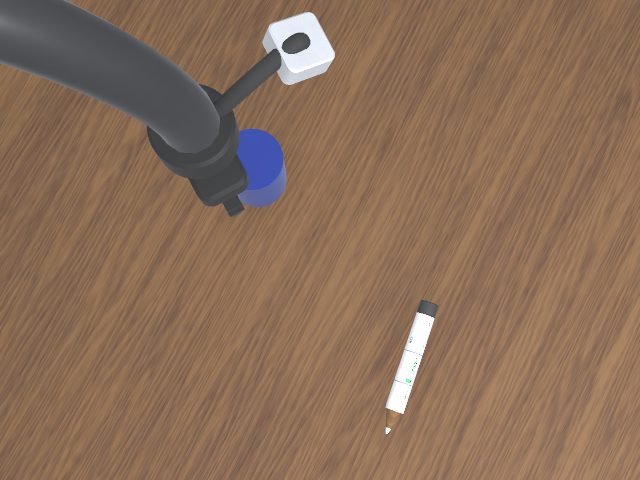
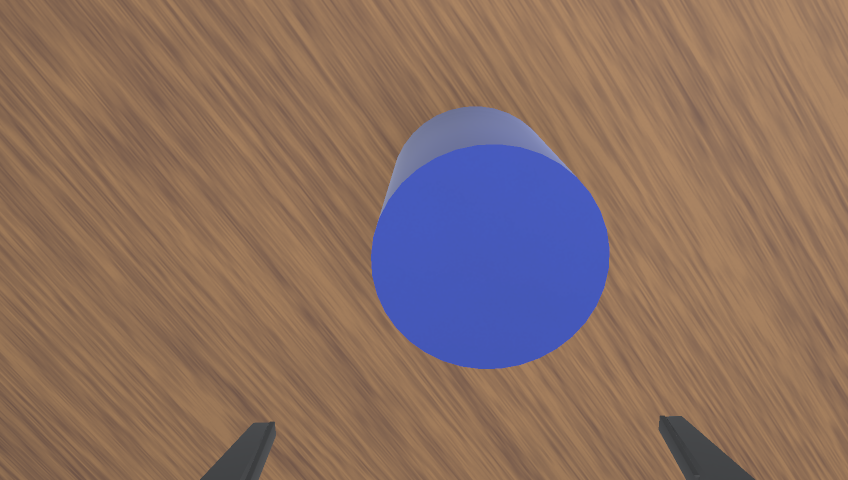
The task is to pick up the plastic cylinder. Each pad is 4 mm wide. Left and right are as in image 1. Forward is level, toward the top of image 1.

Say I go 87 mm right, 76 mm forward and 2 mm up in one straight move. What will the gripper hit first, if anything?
Nothing
